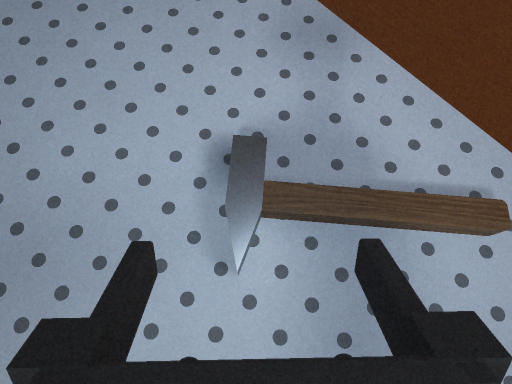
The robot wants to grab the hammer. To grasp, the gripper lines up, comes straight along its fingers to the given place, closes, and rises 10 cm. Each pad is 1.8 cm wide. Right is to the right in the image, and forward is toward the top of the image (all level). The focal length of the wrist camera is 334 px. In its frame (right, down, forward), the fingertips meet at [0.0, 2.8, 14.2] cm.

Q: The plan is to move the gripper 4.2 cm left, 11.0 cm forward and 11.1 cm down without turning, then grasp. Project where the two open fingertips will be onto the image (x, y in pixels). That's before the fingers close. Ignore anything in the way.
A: [152, 146] and [253, 146]

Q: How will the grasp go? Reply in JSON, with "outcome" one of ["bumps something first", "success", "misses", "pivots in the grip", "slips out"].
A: {"outcome": "bumps something first"}

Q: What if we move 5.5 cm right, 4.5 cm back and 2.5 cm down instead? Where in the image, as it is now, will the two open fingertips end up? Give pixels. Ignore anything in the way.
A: [283, 368] and [469, 364]

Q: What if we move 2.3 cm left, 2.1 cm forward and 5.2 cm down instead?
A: [143, 235] and [287, 233]

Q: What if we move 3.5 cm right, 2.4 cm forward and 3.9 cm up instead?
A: [237, 169] and [485, 167]

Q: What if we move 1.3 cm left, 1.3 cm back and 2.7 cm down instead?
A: [139, 294] and [314, 291]
